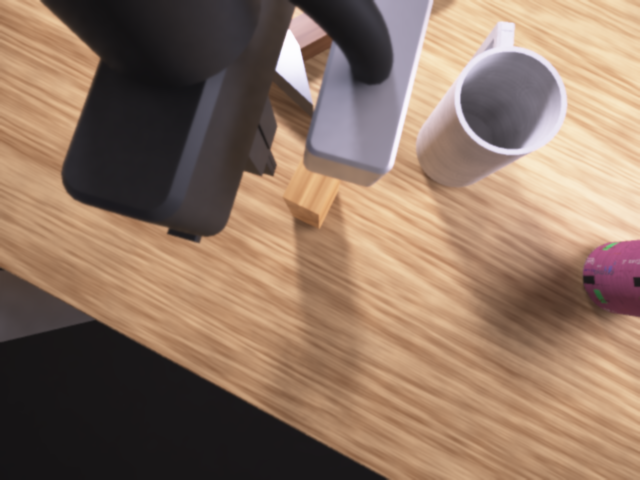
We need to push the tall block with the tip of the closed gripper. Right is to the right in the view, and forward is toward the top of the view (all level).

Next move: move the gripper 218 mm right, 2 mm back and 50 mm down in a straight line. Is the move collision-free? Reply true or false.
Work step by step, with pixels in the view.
Path of the gripper's tip: [264, 167] to [527, 186]
Height above the table: 83 mm to 33 mm
After 16 mm, a finger hits the tall block at [294, 172].
Answer: false
